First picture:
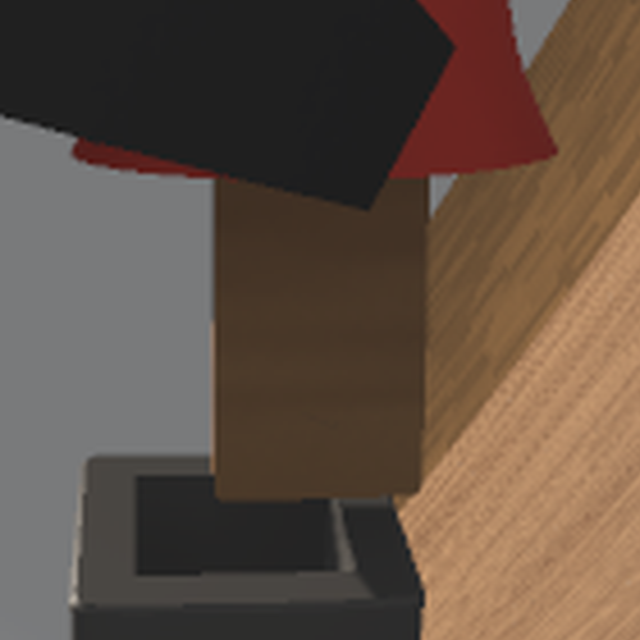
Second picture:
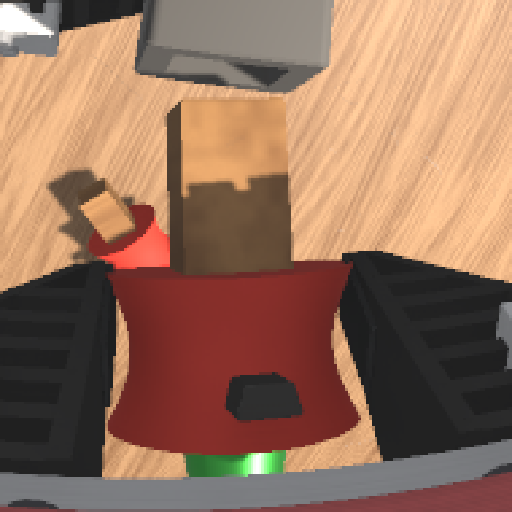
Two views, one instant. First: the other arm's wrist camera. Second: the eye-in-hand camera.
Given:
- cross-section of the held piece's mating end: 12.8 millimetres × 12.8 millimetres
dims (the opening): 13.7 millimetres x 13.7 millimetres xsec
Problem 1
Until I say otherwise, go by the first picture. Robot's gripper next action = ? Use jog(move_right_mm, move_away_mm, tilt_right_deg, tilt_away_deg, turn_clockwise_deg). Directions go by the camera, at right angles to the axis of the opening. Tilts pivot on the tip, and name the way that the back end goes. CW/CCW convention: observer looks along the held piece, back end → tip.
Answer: jog(-4.6, -1.4, 1, -8, -2)
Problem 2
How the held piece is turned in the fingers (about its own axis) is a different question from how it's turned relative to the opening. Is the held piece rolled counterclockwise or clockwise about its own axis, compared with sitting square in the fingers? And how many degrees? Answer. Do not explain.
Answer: 8° clockwise
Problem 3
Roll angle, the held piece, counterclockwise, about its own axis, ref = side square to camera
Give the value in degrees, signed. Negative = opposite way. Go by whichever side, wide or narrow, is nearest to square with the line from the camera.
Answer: 5
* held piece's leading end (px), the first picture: [310, 468]
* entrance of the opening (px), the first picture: [239, 521]
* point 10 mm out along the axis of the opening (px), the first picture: [242, 387]
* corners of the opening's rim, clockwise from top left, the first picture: [134, 476], [330, 472], [356, 570], [134, 575]
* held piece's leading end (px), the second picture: [222, 105]
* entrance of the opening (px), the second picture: [224, 72]
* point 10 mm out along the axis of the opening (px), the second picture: [214, 151]
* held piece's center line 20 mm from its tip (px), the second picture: [228, 258]
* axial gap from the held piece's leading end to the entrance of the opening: 3.4 mm
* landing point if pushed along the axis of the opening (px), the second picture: [225, 79]
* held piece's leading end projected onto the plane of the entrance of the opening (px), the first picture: [308, 513]
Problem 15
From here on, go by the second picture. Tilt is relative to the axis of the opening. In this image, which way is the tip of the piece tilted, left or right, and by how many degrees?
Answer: Left, 8 degrees
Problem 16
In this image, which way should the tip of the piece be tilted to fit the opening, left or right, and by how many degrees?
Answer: Right, 8 degrees
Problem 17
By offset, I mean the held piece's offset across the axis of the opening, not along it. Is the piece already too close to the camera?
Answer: No
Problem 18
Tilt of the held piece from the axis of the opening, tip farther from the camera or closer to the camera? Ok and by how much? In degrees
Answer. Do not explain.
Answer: 1° closer
